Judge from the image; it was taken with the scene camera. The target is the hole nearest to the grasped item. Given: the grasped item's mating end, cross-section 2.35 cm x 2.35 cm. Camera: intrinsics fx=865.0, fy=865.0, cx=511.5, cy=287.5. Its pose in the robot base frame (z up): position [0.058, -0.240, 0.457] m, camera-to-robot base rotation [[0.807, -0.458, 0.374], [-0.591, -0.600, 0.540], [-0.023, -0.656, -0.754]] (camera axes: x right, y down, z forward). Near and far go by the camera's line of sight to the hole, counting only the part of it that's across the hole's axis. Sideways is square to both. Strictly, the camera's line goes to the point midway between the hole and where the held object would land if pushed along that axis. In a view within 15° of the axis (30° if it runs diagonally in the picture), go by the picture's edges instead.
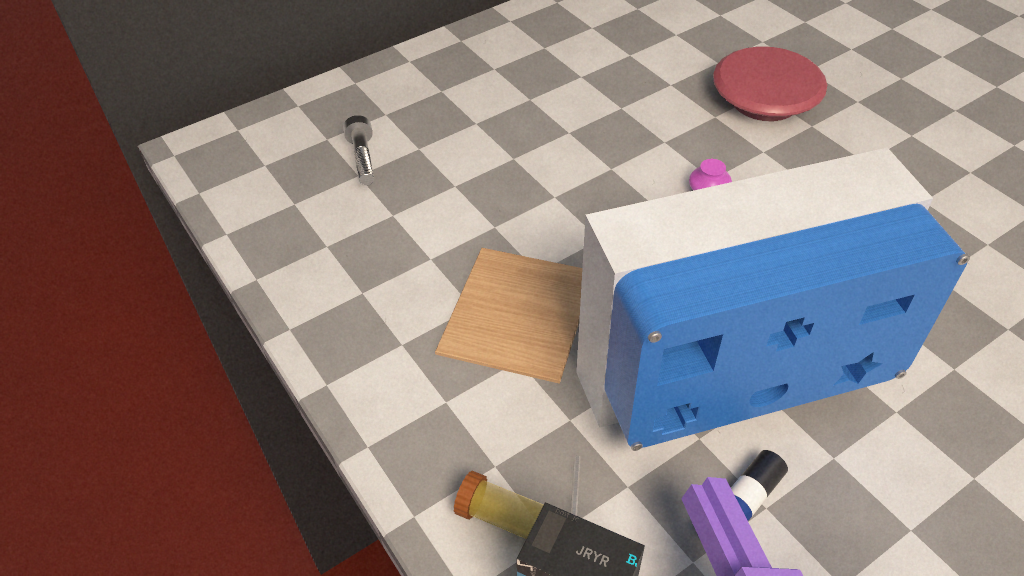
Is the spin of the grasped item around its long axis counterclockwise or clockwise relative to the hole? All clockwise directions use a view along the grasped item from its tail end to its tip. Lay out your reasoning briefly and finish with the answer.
Across its tip, its midline runs from (694, 508) to (716, 477)
Matched to the hole, that would run from (703, 507) to (707, 478)
So it's rolled about 25° clockwise
Final answer: Clockwise
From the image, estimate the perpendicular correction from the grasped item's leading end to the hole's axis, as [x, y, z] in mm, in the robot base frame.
[4.1, -1.5, -2.6]
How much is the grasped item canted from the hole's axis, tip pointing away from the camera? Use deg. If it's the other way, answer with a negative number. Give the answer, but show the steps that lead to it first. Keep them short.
If it were straight, the grasped item would be seen about 68° from end-on
It's seen about 57° from end-on
Its tail end leans 68 - 57 = 11° toward the camera, so its tip points away from the camera
Final answer: 11
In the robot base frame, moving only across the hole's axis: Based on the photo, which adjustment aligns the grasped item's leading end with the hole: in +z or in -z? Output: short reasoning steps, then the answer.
Move right ≈ 3.2 mm, along [0.88, -0.32, 0.34]
Move away from the camera ≈ 4.0 mm, along [0.32, -0.12, -0.94]
z: 3.2 × 0.34 + 4.0 × -0.94 = -2.7 mm
Final answer: -z
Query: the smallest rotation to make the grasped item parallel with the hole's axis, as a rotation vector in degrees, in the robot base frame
[9, -3, 3]
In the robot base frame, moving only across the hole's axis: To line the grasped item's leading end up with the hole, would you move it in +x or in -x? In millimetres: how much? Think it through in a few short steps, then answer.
Move right ≈ 3.2 mm, along [0.88, -0.32, 0.34]
Move away from the camera ≈ 4.0 mm, along [0.32, -0.12, -0.94]
x: 3.2 × 0.88 + 4.0 × 0.32 = 4.1 mm
Final answer: +x, 4.1 mm
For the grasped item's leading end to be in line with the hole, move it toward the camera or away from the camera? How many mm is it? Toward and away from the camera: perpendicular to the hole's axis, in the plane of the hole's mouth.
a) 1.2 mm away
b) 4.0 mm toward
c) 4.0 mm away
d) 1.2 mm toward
c
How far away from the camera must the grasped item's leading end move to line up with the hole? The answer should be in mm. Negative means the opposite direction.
4.0
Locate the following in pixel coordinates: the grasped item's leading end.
(705, 493)
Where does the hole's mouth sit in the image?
(676, 419)
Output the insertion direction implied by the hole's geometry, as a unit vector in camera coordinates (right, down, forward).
[-0.28, -0.72, 0.64]
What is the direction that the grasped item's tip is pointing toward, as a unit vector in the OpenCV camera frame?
[-0.21, -0.61, 0.77]
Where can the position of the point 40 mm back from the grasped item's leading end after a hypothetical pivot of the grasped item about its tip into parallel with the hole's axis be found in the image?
(740, 566)
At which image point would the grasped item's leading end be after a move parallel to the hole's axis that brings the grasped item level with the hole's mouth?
(669, 418)
